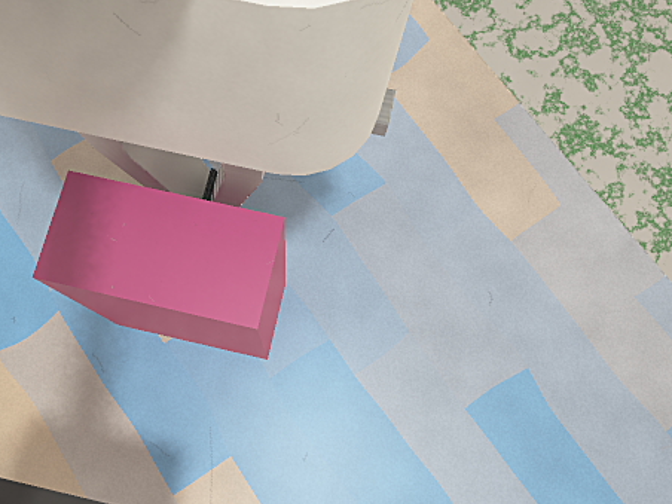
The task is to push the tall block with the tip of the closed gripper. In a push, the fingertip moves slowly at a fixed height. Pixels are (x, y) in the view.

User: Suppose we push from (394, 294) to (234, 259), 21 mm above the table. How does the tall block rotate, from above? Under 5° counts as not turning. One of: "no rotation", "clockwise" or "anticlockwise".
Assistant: anticlockwise

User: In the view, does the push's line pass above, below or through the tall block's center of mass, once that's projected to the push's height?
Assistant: Above it

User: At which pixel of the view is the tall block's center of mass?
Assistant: (185, 281)
